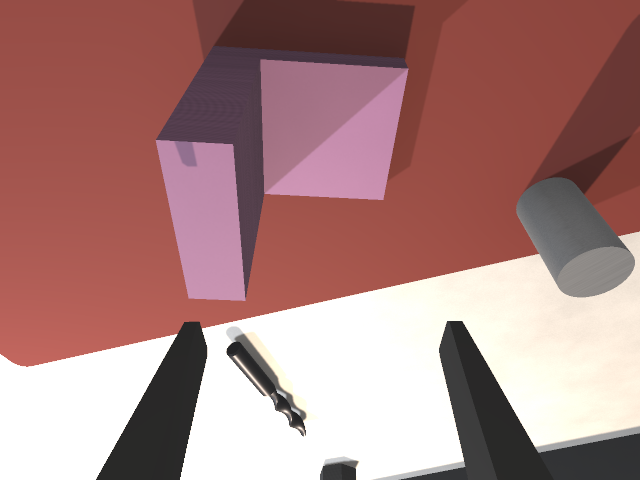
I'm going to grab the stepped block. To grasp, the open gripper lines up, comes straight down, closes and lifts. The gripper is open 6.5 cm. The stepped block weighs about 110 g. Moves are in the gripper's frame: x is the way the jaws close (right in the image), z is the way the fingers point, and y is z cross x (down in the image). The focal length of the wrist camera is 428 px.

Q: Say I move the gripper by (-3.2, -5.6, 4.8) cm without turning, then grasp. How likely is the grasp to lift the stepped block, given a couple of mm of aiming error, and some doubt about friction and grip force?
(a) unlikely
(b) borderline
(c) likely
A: a

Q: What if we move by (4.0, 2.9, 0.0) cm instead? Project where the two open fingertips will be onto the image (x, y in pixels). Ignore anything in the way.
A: (347, 391) and (553, 391)

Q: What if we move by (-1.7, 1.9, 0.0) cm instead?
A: (158, 374) and (373, 374)

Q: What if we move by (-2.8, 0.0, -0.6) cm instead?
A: (90, 355) and (339, 354)

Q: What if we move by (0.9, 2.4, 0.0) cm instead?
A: (248, 382) and (459, 382)

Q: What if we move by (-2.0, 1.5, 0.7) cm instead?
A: (153, 346) and (364, 345)

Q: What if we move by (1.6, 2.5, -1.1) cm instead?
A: (267, 417) and (490, 417)

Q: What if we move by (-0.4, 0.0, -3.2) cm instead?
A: (155, 457) and (456, 456)
